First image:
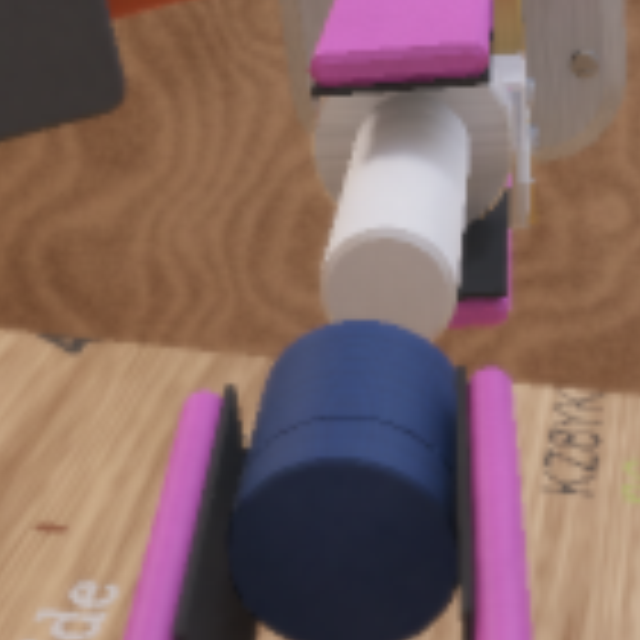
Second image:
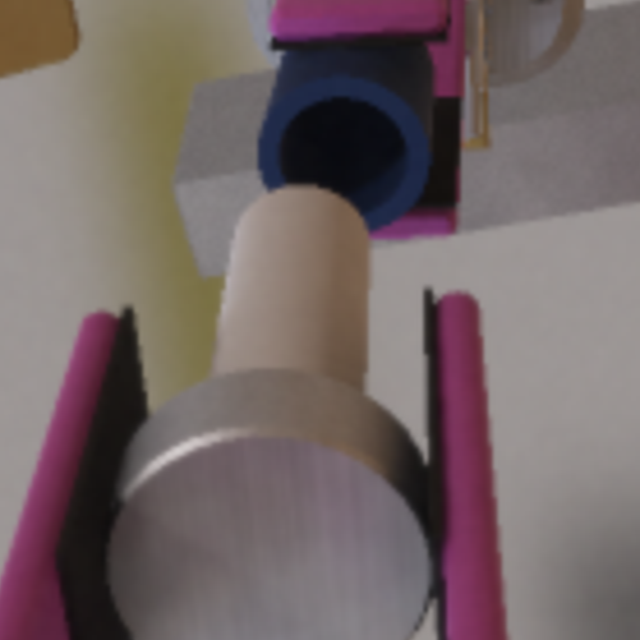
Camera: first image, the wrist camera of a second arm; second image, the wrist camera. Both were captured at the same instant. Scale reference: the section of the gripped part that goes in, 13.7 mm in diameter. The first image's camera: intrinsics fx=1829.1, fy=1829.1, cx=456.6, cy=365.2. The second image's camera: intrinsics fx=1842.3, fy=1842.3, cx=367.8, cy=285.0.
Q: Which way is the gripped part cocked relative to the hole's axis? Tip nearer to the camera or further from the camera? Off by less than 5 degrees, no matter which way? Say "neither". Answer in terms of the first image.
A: neither

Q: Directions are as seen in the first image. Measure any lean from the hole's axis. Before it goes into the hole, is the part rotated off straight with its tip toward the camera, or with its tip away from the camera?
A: It's rotated with its tip toward the camera.

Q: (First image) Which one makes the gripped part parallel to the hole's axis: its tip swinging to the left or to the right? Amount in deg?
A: Right, 1 degree

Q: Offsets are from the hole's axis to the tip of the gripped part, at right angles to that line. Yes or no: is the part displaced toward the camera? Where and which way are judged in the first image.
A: Yes

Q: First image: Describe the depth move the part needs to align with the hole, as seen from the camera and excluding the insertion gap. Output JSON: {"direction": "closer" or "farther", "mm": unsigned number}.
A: {"direction": "farther", "mm": 3.1}
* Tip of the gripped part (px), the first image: (387,295)
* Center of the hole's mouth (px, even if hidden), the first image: (364,412)
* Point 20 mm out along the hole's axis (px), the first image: (379,315)
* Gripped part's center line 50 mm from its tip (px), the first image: (414,137)
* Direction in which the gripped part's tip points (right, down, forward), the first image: [-0.03, 0.42, -0.90]
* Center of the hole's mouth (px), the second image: (343,158)
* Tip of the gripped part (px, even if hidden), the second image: (302,244)
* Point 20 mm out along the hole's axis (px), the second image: (328,238)
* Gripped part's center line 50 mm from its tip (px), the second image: (272,534)
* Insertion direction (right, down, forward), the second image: [0.06, -0.46, 0.89]
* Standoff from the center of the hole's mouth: 18.5 mm
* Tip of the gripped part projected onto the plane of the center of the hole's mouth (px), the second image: (317,169)
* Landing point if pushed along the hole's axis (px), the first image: (375,384)
